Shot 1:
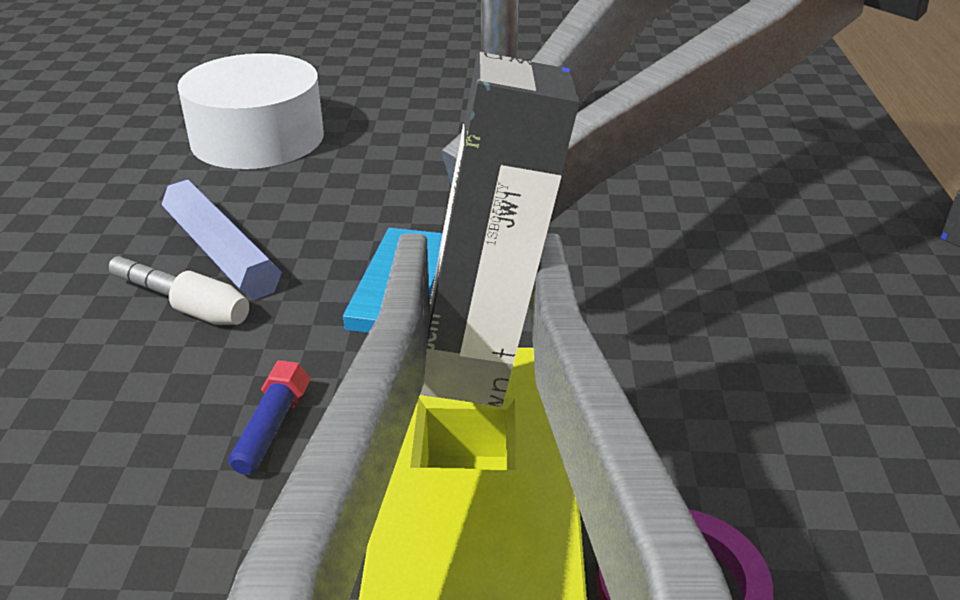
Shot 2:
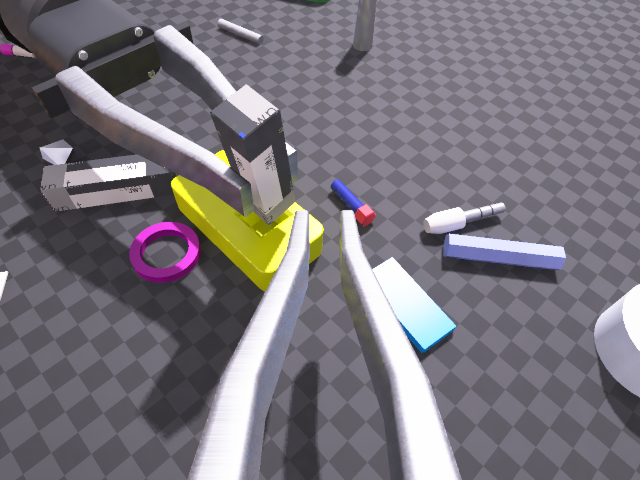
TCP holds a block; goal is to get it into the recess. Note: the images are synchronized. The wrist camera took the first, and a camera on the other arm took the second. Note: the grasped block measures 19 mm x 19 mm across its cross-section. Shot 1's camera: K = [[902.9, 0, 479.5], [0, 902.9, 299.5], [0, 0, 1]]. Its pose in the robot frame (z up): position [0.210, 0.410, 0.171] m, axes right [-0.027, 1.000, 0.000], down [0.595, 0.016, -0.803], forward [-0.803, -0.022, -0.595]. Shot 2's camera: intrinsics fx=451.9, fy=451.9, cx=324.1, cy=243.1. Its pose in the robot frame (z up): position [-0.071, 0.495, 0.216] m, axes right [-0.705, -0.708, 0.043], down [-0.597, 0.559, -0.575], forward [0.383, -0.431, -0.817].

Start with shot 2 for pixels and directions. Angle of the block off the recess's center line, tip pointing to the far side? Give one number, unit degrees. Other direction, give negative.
10.7
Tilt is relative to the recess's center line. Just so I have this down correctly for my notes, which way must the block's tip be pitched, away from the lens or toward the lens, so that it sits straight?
Toward
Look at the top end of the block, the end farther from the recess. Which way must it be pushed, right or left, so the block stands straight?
Right
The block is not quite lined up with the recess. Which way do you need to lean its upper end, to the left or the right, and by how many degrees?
To the right, 5.3°
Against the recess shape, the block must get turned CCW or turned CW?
CW
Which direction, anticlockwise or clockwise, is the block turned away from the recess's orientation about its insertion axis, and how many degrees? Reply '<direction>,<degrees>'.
anticlockwise,1.6
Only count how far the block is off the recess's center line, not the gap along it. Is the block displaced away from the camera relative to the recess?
No
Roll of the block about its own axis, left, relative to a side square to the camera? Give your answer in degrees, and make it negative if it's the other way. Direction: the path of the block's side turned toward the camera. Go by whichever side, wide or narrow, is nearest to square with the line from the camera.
-30.2
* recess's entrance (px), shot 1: (464, 431)
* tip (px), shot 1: (460, 376)
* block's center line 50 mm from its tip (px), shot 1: (503, 180)
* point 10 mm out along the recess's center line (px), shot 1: (464, 400)
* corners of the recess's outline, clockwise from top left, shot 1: (426, 401), (506, 403), (506, 463), (419, 461)
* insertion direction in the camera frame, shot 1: [0.00, 0.80, 0.60]
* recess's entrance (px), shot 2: (263, 213)
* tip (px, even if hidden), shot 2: (269, 203)
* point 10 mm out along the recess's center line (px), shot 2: (262, 201)
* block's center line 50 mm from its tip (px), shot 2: (254, 145)
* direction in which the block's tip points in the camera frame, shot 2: [0.02, 0.40, 0.91]
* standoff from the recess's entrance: 12.6 mm
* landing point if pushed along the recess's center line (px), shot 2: (271, 218)
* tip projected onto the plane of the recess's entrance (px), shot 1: (461, 416)
